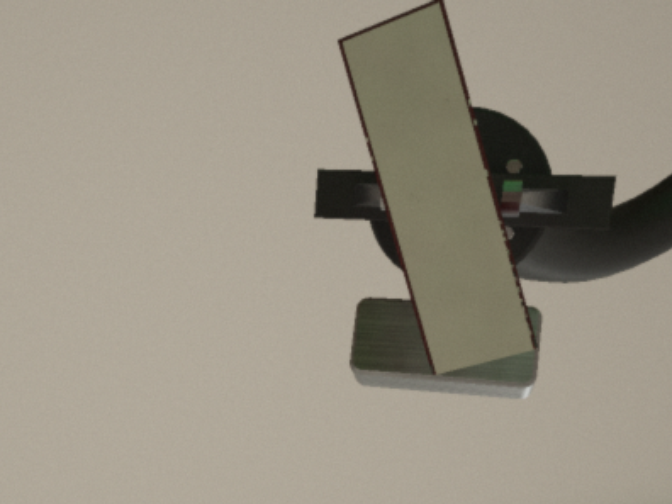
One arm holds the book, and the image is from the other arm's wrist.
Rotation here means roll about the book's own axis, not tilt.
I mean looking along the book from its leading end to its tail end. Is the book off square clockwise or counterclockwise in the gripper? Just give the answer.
Counterclockwise

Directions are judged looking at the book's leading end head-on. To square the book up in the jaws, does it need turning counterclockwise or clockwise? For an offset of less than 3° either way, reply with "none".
Clockwise

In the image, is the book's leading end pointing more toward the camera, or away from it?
Toward

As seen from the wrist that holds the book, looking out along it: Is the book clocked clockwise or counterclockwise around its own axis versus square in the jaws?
Clockwise
